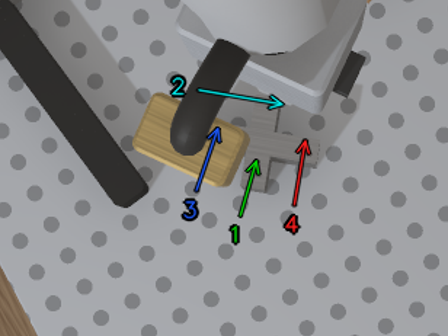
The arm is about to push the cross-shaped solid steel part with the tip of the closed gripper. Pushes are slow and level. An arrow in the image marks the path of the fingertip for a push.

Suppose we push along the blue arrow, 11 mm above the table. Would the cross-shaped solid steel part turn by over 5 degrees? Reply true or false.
true
